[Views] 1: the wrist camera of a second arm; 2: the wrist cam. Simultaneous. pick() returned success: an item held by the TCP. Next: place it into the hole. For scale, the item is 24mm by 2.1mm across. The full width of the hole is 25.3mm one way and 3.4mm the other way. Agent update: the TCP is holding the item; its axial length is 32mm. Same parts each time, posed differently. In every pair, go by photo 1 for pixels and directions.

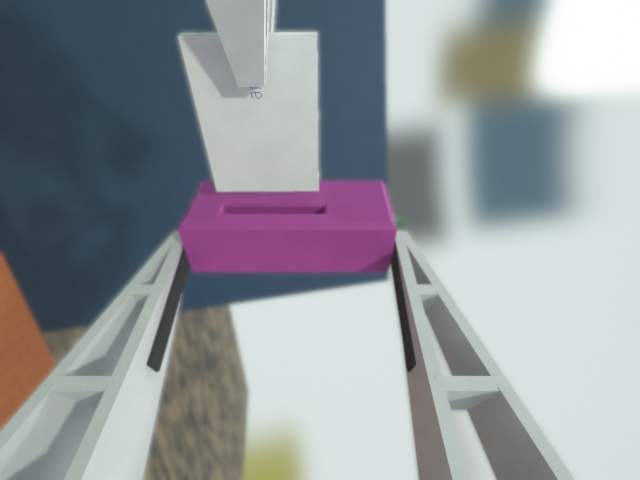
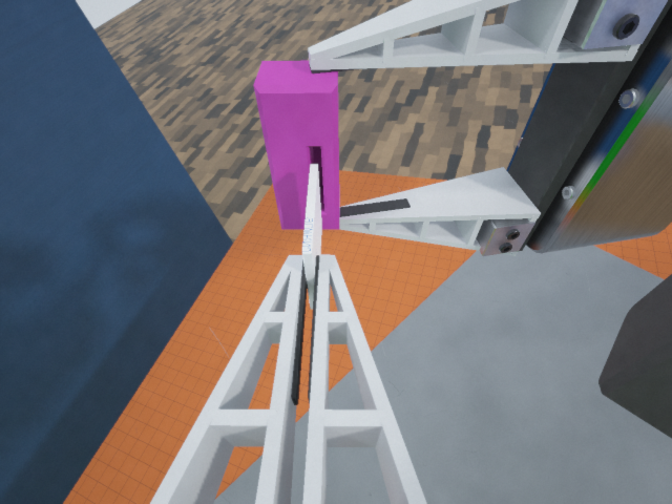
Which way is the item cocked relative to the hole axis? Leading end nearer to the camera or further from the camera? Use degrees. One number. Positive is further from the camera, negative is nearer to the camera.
0

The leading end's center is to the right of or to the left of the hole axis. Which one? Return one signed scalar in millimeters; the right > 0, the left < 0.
-1

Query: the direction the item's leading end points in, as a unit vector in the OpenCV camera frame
[0.00, 0.75, 0.66]

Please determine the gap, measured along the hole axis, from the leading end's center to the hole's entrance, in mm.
6

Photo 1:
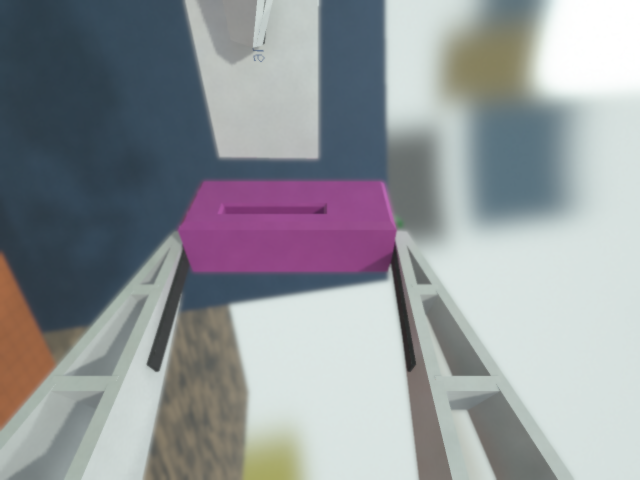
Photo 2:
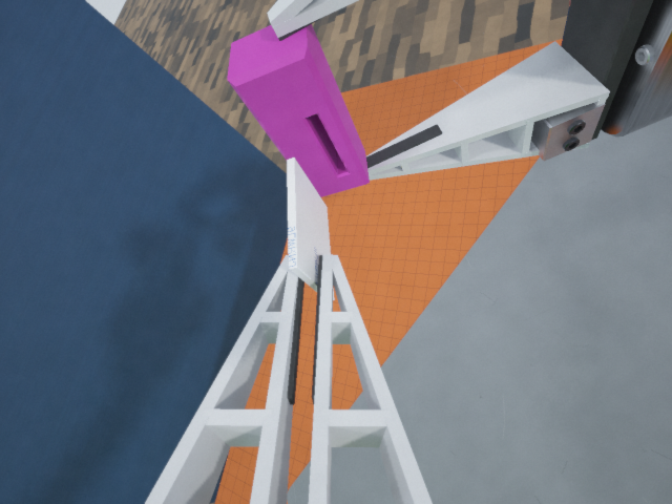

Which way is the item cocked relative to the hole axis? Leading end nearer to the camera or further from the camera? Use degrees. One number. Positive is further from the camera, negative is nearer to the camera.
1

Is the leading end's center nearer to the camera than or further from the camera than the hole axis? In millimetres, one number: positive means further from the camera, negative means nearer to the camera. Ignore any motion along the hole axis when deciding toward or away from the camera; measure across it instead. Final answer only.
7

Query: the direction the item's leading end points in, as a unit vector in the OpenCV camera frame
[0.00, 0.74, 0.67]

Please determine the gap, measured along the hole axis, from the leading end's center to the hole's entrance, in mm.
10

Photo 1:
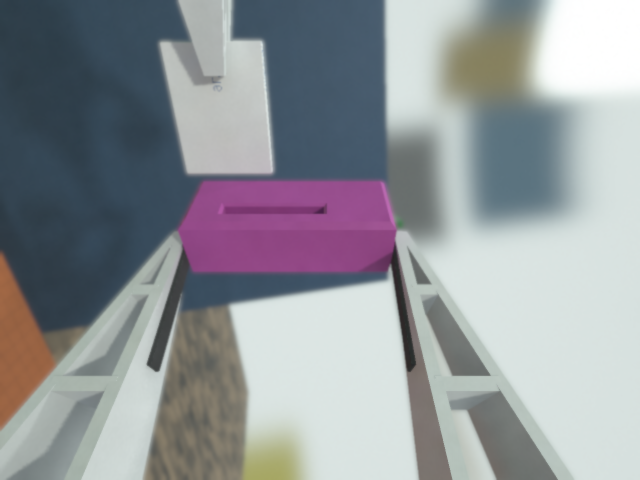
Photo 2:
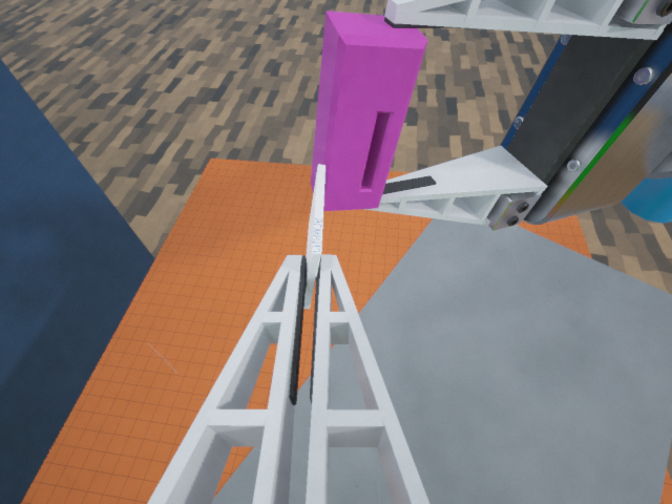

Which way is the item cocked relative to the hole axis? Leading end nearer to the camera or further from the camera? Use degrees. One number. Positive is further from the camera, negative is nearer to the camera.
-12

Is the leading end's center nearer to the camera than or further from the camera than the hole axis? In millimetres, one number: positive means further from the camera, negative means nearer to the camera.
19

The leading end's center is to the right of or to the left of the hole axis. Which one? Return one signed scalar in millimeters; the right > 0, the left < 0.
-10

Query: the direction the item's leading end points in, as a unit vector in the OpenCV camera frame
[0.01, 0.87, 0.49]

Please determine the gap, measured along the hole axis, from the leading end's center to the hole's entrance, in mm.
1
